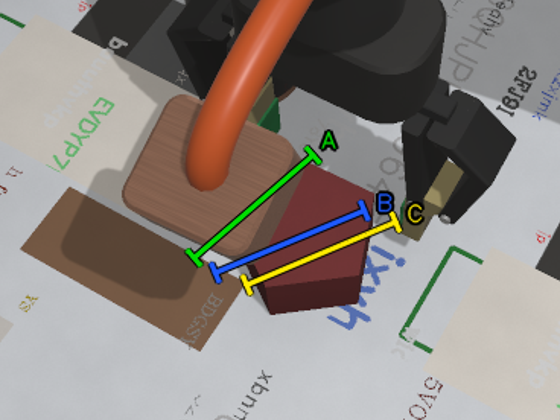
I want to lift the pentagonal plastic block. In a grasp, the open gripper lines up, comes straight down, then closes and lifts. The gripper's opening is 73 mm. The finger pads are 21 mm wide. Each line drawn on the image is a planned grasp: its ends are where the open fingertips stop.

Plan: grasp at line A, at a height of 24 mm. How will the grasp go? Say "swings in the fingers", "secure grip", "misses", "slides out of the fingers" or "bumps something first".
secure grip
